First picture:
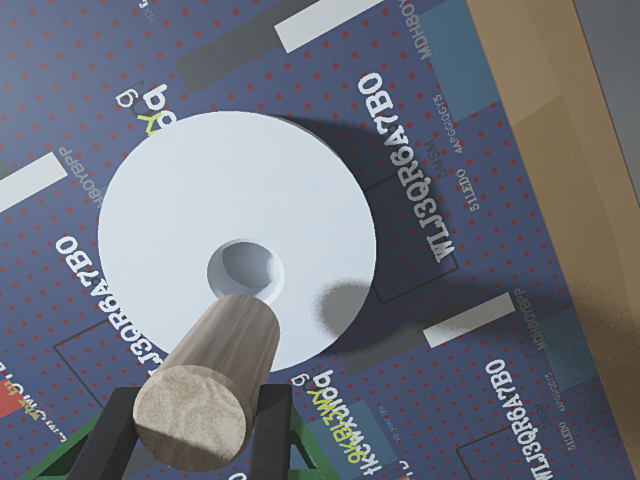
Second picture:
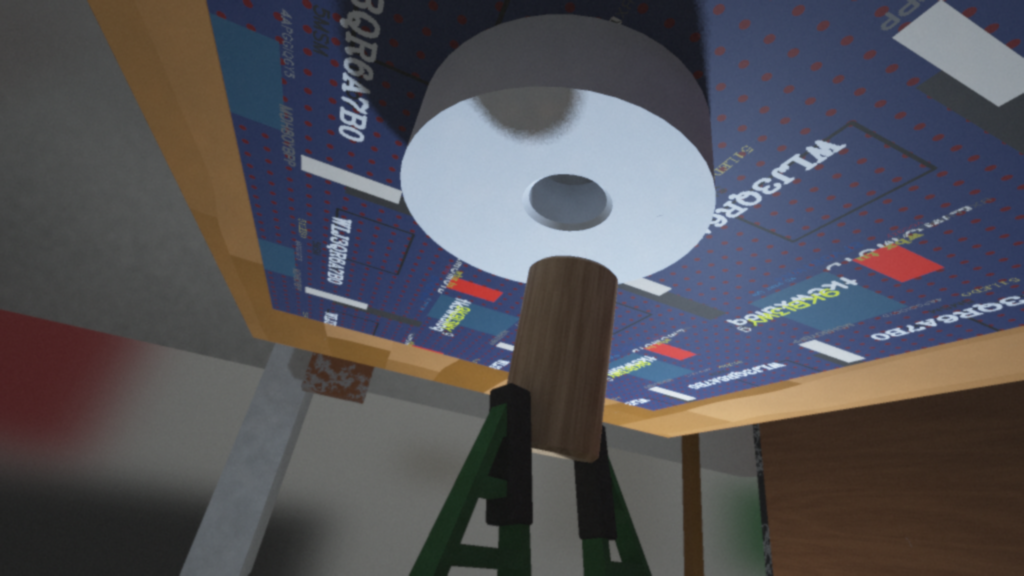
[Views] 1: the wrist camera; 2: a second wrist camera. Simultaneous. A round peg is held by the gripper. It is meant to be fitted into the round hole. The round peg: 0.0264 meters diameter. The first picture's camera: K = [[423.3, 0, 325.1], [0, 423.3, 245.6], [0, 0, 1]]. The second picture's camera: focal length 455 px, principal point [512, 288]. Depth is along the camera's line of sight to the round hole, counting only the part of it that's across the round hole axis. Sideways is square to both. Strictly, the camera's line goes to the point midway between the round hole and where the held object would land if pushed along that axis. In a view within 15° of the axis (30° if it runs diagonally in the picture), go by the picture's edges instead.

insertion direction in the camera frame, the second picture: [0.15, -0.88, 0.45]
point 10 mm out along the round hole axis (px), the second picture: [563, 229]
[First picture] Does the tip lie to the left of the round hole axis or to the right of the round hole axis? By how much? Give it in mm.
5.3 mm right
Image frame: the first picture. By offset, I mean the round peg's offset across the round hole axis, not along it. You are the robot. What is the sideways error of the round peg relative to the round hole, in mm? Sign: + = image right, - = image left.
+5.3 mm
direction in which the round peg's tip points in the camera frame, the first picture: [0.02, -0.20, 0.98]
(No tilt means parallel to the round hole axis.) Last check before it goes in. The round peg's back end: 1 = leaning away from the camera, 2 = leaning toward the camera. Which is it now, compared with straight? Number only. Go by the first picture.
2
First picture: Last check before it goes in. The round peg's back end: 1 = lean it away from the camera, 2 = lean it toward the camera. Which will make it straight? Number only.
1
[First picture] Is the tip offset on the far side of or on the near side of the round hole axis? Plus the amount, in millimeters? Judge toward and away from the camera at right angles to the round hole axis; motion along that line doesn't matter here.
6.2 mm to the far side
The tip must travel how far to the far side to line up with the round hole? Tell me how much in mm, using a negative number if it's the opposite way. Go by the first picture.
-6.2
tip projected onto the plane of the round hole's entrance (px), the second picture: [581, 193]
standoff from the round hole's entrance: 30.5 mm
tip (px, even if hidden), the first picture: [241, 330]
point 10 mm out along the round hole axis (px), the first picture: [241, 285]
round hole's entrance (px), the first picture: [245, 275]
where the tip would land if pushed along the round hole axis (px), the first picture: [253, 293]
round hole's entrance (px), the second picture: [566, 205]
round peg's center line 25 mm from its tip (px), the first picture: [221, 366]
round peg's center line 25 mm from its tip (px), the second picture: [560, 355]
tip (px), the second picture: [573, 274]
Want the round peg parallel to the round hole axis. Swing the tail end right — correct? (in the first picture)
yes
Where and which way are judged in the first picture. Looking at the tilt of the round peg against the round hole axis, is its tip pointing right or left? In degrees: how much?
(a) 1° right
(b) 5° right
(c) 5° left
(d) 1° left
b
